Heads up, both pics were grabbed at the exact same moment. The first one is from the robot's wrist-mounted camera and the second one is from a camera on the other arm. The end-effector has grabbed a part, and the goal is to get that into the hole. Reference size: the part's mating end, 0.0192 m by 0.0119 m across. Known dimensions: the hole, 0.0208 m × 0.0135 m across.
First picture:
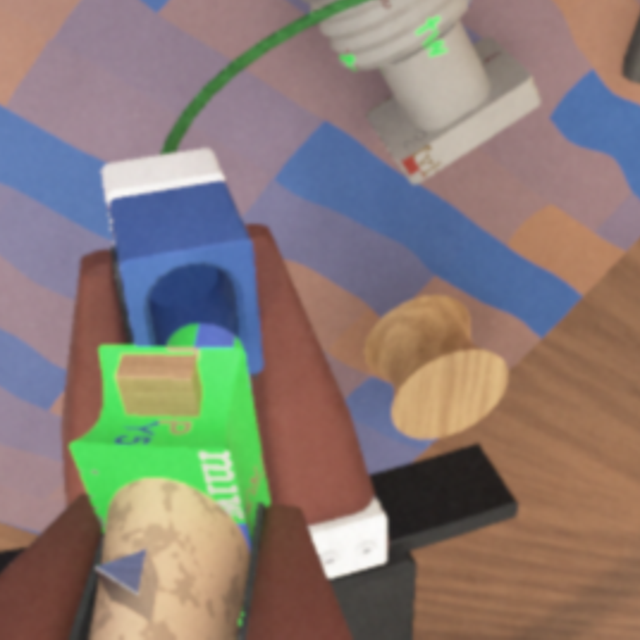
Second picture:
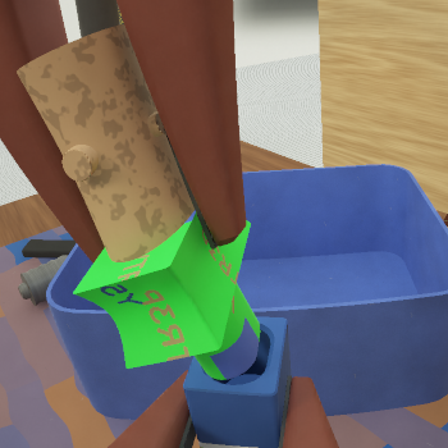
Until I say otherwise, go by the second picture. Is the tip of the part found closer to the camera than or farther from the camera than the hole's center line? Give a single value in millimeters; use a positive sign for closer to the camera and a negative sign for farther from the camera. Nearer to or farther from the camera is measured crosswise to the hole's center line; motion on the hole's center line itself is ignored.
5

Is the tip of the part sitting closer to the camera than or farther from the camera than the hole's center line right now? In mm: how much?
Closer, 5 mm

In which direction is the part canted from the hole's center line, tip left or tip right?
Right

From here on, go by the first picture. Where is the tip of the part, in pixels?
(210, 366)

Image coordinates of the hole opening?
(196, 322)

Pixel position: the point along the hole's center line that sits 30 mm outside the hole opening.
(243, 461)

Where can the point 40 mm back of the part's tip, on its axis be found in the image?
(172, 590)

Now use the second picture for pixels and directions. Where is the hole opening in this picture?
(238, 350)

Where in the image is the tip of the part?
(234, 348)

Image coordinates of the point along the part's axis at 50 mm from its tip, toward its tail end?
(116, 136)

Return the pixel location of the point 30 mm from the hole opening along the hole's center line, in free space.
(224, 233)

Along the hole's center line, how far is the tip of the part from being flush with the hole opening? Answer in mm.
5 mm

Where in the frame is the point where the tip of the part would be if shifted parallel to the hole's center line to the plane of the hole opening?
(237, 365)

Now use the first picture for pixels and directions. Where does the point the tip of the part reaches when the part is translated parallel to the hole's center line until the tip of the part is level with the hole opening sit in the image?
(203, 346)

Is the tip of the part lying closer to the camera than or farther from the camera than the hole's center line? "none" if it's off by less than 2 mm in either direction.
Farther
